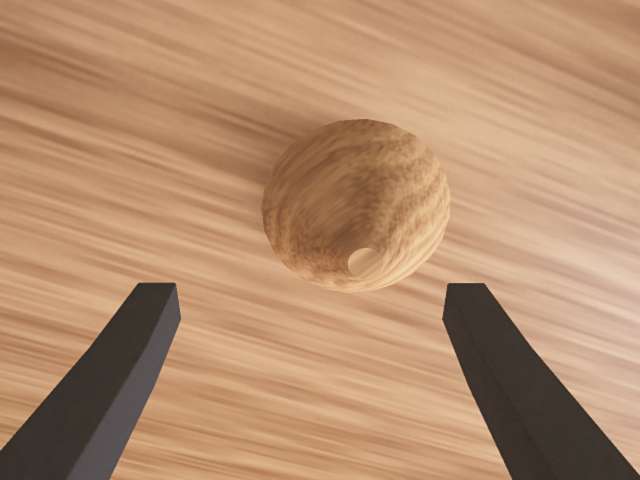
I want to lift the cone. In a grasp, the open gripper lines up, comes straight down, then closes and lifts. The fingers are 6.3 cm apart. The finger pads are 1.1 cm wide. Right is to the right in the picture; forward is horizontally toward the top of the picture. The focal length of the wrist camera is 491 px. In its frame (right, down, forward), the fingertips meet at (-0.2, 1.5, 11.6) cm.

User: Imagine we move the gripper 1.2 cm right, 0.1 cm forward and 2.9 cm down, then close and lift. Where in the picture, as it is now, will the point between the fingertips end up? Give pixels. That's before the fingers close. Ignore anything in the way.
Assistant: (353, 239)

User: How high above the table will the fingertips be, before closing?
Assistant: 1.8 cm

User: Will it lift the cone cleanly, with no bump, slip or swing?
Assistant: No.
